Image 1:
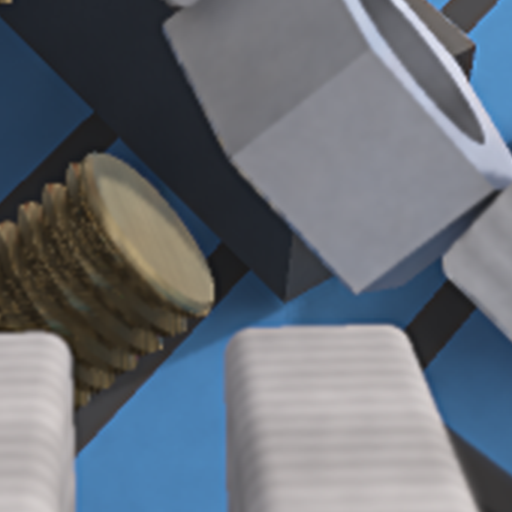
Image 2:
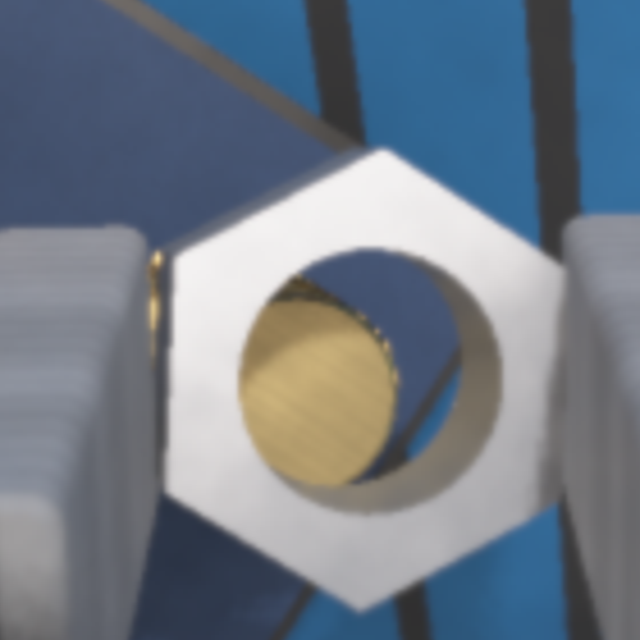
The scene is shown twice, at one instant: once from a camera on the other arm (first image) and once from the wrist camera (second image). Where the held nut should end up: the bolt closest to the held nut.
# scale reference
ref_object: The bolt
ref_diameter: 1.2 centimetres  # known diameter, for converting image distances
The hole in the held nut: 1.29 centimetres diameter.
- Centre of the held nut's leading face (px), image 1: (281, 161)
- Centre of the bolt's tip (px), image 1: (154, 227)
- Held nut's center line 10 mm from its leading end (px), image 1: (414, 57)
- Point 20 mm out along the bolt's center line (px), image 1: (418, 19)
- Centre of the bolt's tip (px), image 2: (295, 398)
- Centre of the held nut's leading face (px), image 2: (339, 362)
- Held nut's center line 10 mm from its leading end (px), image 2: (371, 381)
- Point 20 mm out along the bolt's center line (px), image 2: (354, 455)
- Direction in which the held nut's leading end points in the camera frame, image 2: [-0.18, -0.07, 0.98]
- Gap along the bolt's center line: 7.9 mm
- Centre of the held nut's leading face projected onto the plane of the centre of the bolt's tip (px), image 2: (317, 345)
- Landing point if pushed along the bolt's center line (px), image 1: (180, 240)
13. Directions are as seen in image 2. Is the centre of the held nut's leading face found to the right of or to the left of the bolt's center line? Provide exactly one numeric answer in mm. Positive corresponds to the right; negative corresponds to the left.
1.2
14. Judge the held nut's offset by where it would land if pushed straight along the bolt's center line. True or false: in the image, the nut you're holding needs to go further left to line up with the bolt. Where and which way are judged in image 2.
True
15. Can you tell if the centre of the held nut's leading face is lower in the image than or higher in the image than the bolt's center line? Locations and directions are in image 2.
Higher
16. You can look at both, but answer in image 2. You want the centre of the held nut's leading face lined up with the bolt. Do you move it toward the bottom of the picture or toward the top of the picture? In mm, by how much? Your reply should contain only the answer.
2.9 mm down
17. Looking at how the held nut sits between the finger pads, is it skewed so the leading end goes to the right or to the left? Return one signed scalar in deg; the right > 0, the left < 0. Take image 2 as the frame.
-9.1
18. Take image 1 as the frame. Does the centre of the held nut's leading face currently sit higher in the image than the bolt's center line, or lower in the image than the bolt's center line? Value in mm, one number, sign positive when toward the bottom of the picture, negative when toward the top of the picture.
1.6
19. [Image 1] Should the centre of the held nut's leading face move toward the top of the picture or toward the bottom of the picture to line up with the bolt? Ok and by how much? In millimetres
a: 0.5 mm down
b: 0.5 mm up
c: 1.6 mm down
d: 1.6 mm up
d
